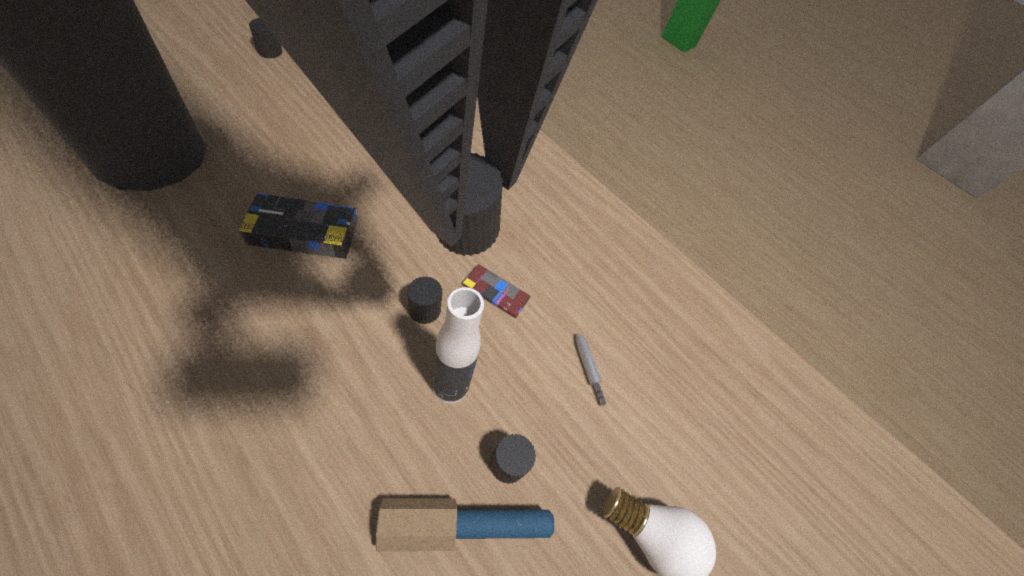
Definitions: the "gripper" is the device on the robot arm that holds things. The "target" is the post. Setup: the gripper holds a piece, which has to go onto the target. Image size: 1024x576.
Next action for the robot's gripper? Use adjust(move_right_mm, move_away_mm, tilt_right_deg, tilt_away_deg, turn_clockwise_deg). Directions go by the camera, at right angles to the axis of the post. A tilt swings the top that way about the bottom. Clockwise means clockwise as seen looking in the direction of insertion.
adjust(3.7, -0.7, 6, 10, 0)

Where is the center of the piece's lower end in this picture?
[467, 226]

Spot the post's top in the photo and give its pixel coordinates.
[465, 302]

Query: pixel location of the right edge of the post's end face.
[483, 305]

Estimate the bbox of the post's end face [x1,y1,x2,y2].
[447, 286, 483, 318]

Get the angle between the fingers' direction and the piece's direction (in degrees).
0°

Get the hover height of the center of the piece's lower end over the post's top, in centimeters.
4.63 cm

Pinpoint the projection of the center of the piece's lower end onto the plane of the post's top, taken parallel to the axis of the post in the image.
[457, 299]

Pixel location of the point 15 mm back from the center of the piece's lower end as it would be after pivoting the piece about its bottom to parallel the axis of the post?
[472, 194]

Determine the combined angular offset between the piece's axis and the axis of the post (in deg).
12°
